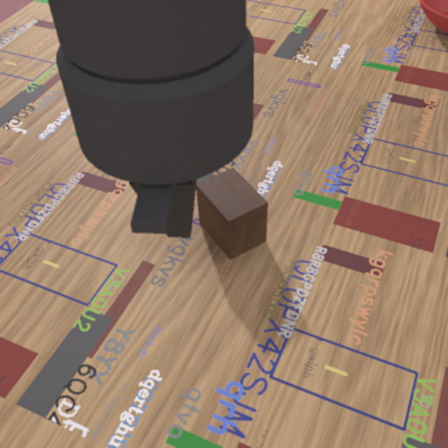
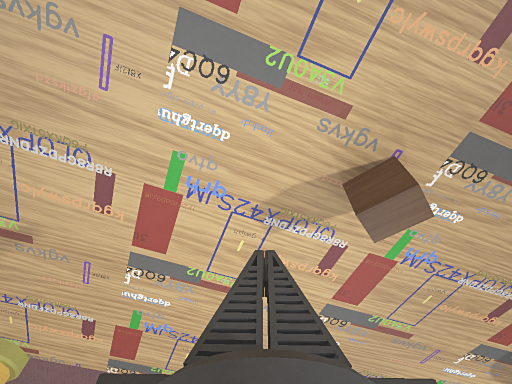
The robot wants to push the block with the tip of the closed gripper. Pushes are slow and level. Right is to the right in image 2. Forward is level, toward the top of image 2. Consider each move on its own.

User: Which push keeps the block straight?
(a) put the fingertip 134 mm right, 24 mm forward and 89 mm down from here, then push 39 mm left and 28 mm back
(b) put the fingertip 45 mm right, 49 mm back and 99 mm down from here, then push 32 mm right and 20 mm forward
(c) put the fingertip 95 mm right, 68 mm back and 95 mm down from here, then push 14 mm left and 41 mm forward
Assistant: (b)

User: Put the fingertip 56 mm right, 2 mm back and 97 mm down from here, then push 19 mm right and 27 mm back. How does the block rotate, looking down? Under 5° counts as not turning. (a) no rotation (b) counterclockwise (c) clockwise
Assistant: b

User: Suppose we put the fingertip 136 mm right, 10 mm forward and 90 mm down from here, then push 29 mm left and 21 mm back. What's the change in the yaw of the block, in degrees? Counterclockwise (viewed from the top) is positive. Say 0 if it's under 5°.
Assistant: 0

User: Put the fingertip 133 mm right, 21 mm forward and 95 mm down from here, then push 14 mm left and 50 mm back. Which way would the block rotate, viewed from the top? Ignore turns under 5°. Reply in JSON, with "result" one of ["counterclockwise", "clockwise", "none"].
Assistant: {"result": "clockwise"}

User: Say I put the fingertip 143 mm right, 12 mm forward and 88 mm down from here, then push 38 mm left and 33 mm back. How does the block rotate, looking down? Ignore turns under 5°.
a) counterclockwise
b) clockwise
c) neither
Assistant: b

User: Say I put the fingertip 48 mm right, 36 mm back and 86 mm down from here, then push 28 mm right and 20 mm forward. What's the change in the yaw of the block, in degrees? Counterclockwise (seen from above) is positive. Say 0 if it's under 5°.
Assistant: -34

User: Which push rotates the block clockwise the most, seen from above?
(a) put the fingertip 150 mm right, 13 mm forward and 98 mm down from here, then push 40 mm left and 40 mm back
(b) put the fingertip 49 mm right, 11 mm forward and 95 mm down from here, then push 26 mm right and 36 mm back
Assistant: (a)

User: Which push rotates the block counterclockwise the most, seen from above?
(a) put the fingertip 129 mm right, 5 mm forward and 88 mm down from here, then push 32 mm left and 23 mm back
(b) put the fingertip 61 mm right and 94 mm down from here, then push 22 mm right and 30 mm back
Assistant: (b)

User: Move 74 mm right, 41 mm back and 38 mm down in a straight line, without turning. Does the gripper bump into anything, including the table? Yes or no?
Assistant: No

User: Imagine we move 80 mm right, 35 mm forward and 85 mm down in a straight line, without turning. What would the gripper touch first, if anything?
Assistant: Nothing
